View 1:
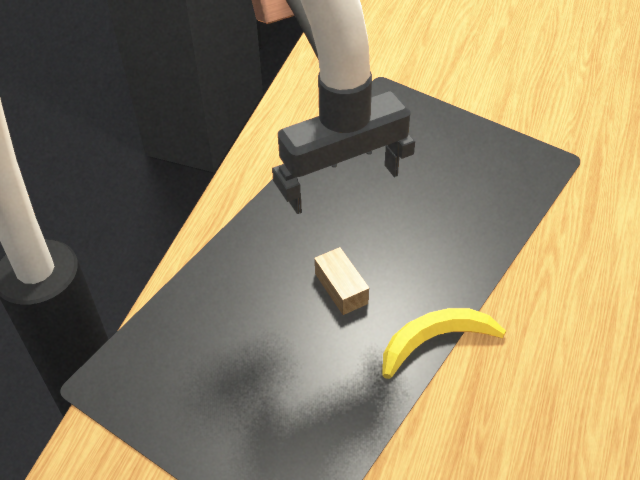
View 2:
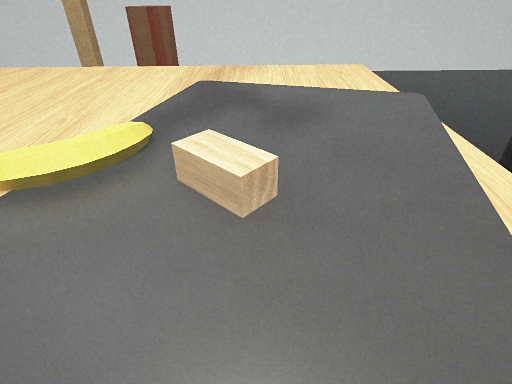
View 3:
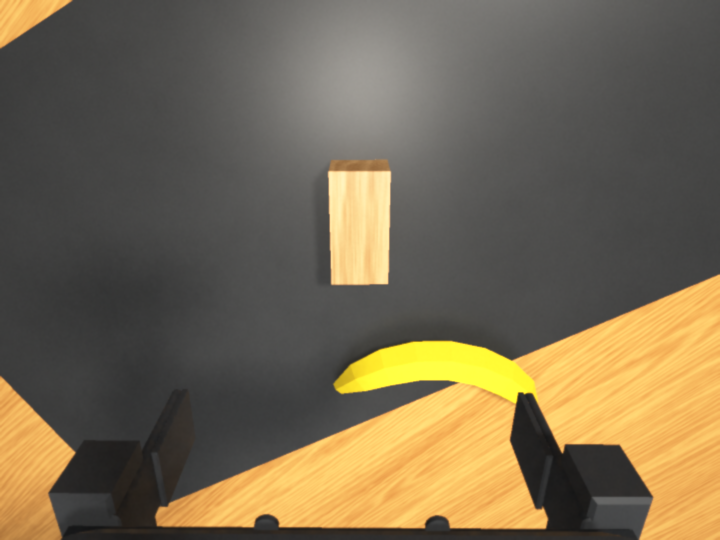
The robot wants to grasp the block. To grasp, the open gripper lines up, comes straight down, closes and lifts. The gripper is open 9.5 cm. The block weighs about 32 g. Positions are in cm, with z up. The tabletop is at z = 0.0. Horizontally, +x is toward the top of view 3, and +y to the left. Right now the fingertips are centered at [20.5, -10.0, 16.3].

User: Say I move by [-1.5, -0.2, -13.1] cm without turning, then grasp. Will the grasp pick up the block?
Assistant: No.

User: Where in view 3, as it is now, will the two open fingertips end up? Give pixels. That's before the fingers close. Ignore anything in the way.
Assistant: [270, 274] and [447, 276]

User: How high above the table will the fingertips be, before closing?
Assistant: 3.2 cm

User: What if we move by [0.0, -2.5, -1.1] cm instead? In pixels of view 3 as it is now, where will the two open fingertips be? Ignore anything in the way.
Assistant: [283, 390] and [583, 392]
